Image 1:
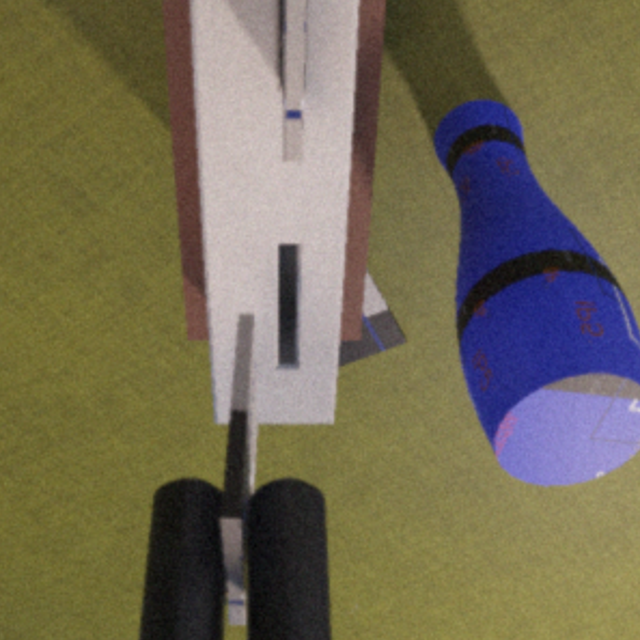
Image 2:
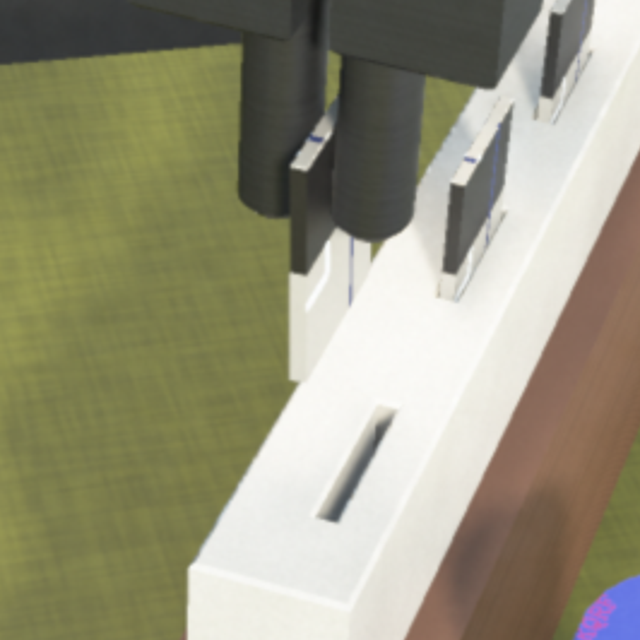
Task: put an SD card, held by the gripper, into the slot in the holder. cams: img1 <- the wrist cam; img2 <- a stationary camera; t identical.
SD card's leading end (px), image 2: (331,326)

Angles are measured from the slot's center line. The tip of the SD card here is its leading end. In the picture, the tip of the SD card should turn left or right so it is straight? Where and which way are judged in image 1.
left

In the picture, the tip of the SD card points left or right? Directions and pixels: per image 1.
right
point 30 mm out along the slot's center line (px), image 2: (371,271)
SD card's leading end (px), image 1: (248,376)
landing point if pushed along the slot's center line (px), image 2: (324,433)
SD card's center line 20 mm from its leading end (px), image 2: (332,196)
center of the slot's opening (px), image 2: (357,458)
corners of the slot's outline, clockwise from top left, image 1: (278,245), (298,245), (296,366), (277,366)
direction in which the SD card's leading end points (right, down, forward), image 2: [-0.06, 0.76, 0.65]
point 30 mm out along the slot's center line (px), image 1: (290,459)
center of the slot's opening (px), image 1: (287,309)
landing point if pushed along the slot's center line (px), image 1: (250,294)
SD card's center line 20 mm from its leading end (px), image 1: (240,494)
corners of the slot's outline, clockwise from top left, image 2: (377,400), (398,405), (336,520), (314,514)

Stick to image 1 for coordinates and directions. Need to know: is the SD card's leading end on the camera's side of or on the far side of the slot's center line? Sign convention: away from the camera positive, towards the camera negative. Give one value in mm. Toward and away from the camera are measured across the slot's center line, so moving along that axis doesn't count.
-3.1

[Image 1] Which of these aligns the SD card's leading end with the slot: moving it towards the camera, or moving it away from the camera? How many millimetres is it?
3.1 mm away

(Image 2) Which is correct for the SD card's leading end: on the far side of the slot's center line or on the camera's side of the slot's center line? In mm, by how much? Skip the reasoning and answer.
4.6 mm to the far side
